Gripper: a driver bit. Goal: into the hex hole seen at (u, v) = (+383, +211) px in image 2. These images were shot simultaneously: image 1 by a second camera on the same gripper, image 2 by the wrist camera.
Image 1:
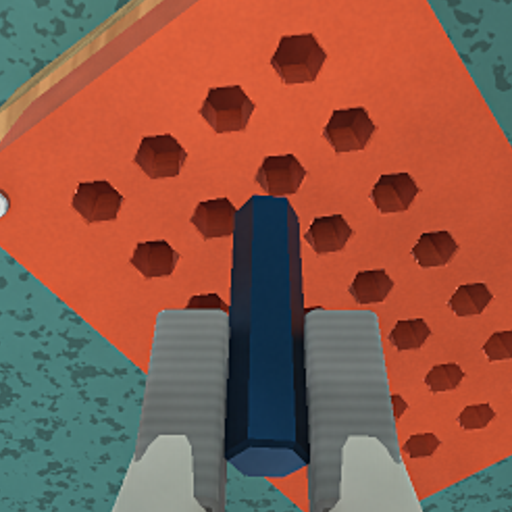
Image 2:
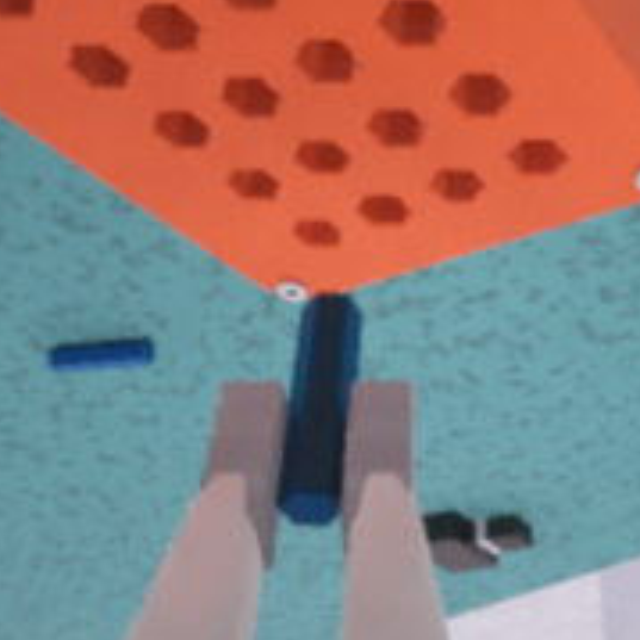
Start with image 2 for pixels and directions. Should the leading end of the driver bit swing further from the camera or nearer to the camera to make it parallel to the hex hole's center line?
Nearer

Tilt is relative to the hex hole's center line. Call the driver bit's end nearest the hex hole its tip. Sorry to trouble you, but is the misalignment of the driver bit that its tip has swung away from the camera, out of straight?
Yes

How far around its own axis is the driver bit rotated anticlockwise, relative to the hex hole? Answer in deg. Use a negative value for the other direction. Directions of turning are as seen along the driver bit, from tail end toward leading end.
-10.9

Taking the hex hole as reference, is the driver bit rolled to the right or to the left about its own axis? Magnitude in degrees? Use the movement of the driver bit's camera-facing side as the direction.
Right, 10.9°

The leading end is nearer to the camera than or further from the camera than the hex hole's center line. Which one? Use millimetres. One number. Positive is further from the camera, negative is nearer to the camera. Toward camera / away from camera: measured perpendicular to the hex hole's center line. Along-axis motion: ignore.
-5.5

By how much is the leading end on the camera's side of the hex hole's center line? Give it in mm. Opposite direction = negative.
+5.5

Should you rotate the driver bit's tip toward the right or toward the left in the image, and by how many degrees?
Toward the right, 2.6°

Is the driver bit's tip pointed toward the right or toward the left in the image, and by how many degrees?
Toward the left, 2.6°
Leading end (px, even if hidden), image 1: (266,212)
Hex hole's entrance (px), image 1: (227,110)
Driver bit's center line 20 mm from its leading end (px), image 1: (267,356)
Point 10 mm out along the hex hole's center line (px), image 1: (229,136)
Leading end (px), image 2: (332,308)
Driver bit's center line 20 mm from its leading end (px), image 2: (319,431)
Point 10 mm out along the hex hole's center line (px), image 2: (375,267)
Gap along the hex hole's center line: 20.5 mm
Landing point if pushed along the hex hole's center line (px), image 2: (353,185)
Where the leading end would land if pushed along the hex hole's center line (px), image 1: (255,145)

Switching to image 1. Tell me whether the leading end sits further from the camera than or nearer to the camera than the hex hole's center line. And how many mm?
Further, 6.5 mm

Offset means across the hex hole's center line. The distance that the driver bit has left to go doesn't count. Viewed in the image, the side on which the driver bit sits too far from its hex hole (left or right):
Right

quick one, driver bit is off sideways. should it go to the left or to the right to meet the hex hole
to the left
